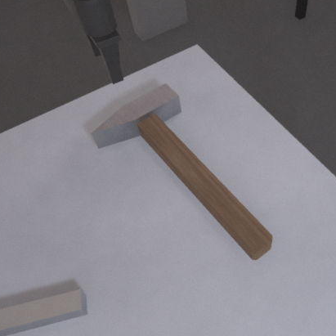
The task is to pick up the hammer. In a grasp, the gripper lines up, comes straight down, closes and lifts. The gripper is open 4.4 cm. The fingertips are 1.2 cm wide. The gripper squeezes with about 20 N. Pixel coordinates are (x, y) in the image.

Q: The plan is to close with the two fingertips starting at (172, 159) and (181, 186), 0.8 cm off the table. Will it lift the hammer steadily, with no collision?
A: No.
